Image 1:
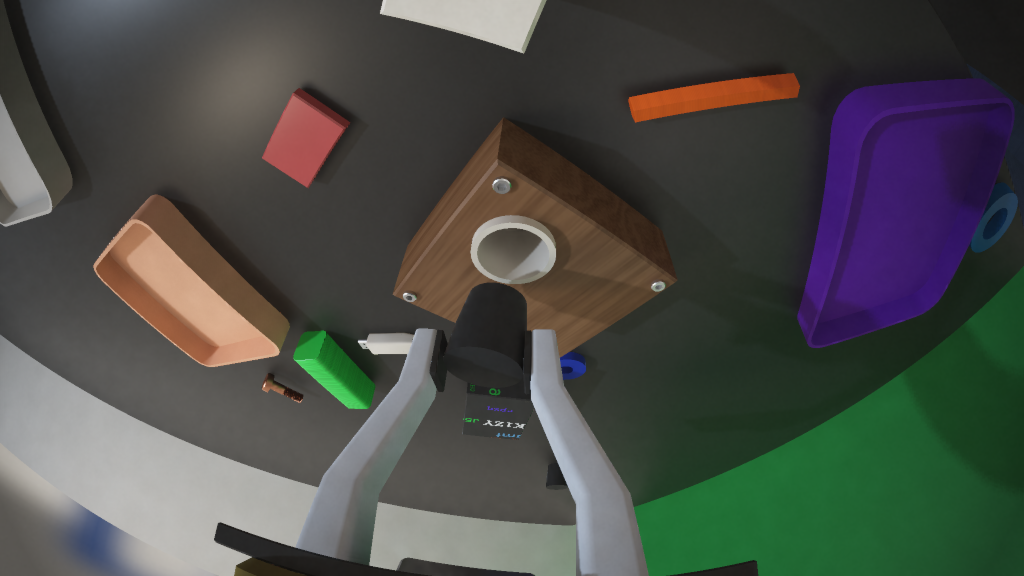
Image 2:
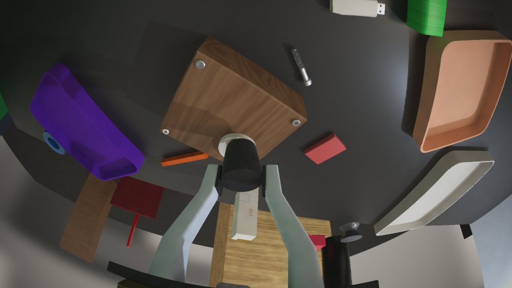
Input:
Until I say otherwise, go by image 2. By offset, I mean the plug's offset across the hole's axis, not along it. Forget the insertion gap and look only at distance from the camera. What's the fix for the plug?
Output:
Move it away from the camera.
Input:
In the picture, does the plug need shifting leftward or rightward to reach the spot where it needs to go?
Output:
It needs shifting leftward.
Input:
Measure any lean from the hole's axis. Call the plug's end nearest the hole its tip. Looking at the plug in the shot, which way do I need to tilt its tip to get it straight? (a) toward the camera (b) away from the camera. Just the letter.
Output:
a
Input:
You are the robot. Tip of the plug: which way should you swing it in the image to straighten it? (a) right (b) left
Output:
a
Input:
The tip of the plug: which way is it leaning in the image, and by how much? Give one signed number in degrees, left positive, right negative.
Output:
6°
